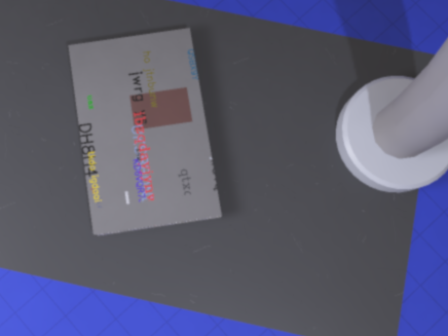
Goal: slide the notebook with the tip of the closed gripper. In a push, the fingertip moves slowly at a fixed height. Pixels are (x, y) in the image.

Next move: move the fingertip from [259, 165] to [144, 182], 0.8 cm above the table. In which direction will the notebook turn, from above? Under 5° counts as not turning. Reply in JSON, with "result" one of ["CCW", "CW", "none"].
{"result": "CW"}
